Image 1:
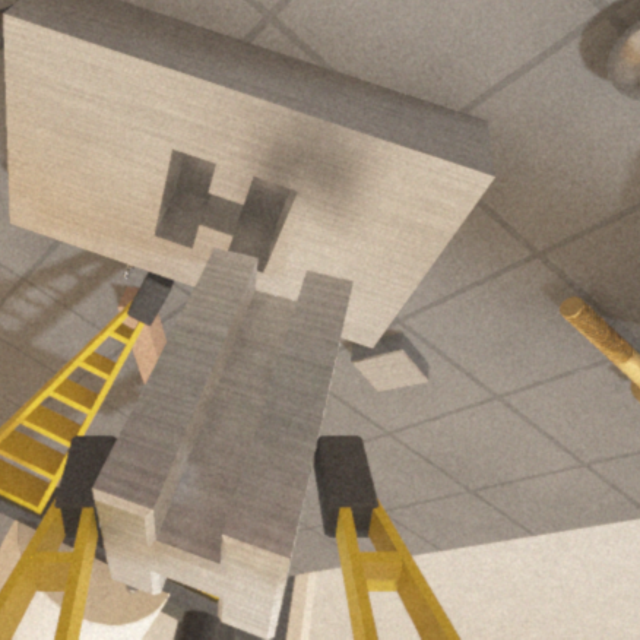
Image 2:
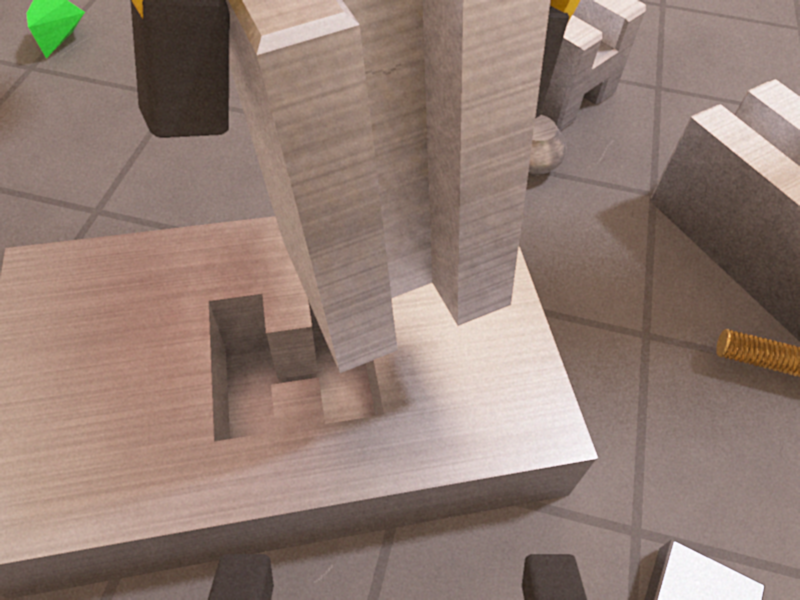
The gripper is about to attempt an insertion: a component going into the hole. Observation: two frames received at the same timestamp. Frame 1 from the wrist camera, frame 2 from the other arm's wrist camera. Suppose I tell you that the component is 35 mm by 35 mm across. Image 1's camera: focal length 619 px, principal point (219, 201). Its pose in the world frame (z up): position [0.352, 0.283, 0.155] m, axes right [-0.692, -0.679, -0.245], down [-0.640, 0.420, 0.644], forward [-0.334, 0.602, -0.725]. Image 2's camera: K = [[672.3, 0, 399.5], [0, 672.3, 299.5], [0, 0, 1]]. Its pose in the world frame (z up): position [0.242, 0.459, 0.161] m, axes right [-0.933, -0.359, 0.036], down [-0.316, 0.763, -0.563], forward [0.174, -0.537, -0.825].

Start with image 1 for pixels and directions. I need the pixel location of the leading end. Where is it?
(277, 309)
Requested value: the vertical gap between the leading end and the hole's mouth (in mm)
26
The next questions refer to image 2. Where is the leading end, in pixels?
(392, 275)
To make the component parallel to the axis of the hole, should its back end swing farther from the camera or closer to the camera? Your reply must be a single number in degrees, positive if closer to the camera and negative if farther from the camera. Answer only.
2
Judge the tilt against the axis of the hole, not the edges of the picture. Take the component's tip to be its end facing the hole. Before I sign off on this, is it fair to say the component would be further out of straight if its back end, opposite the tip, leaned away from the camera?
Yes
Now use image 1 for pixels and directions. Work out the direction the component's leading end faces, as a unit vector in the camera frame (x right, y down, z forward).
[0.32, -0.58, 0.75]
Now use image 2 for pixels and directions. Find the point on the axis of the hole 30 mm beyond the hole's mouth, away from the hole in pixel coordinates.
(277, 277)
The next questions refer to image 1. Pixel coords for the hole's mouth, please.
(220, 215)
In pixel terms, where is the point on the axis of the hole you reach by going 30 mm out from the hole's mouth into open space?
(192, 291)
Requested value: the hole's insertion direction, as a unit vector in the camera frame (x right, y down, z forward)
[0.25, -0.64, 0.72]
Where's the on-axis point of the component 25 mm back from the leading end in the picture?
(251, 385)
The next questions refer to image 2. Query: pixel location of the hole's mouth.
(292, 354)
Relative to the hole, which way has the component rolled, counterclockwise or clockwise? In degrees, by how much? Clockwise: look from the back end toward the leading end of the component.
12 deg counterclockwise
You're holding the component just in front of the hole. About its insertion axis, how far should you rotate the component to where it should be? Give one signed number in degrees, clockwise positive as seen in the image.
+12°
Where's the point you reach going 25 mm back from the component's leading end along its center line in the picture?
(382, 185)
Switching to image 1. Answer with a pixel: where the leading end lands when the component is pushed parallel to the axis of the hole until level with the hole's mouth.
(293, 240)
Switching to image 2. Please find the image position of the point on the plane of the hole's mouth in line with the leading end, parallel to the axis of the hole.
(389, 341)
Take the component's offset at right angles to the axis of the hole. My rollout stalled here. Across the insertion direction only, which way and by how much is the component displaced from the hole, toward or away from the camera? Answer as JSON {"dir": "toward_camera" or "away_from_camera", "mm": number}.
{"dir": "away_from_camera", "mm": 1}
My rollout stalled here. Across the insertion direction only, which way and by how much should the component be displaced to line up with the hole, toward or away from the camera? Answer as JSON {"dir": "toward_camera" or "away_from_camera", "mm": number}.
{"dir": "toward_camera", "mm": 1}
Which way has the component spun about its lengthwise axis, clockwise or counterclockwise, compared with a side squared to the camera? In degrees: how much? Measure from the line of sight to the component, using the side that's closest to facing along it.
18 deg counterclockwise
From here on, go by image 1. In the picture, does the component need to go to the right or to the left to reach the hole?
It needs to go to the left.
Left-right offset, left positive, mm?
-23 mm
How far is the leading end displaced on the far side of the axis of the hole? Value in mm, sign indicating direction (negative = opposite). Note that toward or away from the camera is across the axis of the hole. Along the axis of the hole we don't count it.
2
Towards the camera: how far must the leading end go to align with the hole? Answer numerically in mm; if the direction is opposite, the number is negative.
2
